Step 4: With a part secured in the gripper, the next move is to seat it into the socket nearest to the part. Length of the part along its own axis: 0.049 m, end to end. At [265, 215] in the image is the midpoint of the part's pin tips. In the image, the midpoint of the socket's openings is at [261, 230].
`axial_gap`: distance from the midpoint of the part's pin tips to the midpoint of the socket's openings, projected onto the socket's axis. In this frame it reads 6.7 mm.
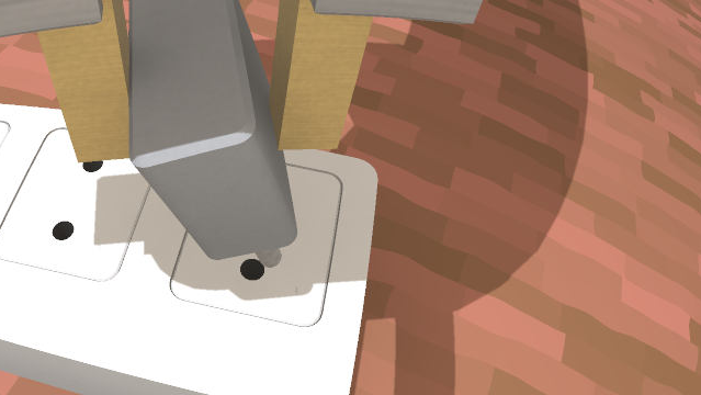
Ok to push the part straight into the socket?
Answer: Not yet. Swing the part's top 15° to the right and 8° away from the viewer, pivoting on its bottom. Turn it 18° clockwise, as seen from its top. Then slide it straight in.
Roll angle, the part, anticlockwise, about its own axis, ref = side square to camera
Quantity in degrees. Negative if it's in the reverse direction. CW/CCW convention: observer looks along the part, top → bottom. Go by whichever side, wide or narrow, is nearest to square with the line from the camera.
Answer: -15
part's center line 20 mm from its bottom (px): [239, 162]
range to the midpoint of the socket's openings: 11.5 cm
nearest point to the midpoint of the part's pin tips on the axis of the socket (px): [263, 213]
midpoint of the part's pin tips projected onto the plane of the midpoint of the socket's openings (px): [263, 232]
